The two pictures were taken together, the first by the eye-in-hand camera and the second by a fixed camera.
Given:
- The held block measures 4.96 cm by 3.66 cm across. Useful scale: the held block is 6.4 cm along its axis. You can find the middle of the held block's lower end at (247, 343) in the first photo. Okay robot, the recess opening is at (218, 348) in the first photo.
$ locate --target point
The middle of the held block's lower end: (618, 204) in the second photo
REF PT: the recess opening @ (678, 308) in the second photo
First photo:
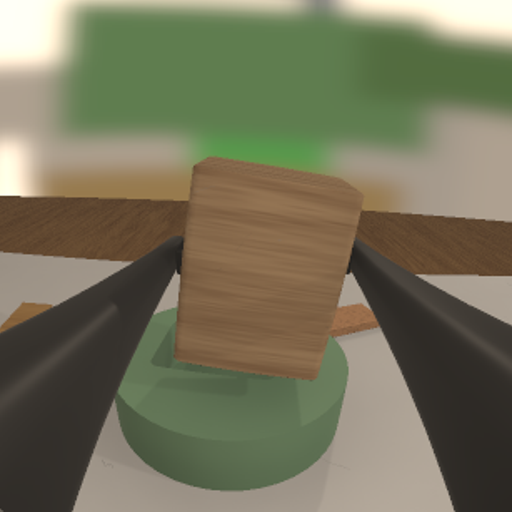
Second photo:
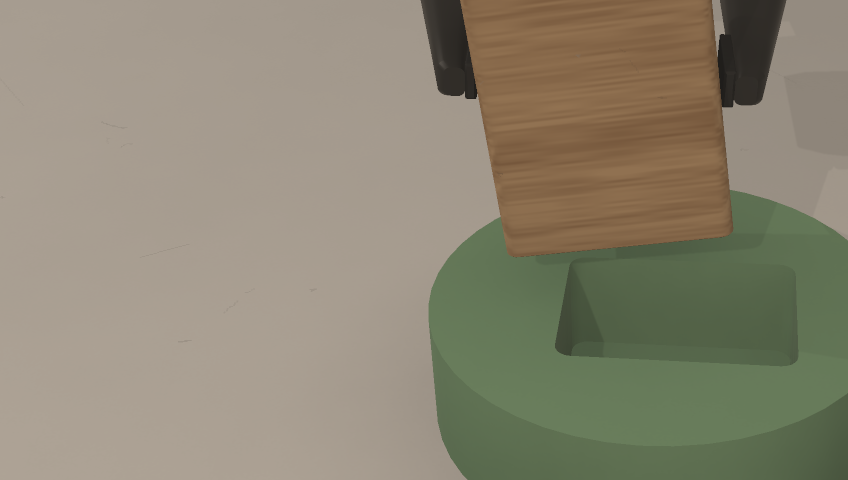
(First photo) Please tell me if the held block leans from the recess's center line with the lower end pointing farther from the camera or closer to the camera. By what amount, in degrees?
Farther, 1°

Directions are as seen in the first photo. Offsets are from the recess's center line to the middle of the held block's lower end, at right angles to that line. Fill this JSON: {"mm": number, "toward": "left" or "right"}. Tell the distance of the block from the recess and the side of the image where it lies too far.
{"mm": 11.7, "toward": "right"}

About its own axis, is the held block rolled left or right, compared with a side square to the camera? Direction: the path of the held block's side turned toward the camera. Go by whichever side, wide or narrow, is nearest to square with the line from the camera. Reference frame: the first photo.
Right

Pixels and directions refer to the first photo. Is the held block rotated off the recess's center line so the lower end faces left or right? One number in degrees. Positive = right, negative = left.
-6

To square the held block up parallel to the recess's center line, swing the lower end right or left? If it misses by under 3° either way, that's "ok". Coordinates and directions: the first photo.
Right

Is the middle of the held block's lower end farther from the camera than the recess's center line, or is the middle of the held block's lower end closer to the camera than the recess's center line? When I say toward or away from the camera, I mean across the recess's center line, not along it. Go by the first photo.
Closer

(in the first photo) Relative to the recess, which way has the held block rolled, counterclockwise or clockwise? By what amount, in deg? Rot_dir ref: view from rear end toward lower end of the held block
Counterclockwise, 4°

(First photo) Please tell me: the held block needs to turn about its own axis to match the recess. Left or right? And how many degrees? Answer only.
Left, 4°

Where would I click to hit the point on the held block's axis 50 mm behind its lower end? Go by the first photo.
(270, 213)

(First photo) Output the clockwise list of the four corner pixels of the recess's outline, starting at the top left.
(174, 321), (278, 331), (274, 380), (148, 364)

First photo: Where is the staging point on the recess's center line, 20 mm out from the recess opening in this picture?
(218, 307)

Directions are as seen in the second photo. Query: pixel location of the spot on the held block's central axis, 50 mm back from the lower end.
(590, 3)

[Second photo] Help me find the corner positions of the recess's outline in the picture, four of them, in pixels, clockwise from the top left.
(571, 256), (795, 265), (798, 367), (552, 354)

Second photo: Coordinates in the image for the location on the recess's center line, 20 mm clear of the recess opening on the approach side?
(679, 232)

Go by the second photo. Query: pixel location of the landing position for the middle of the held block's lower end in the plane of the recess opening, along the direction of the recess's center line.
(619, 260)

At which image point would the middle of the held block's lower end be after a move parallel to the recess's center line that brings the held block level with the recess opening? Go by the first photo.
(246, 376)
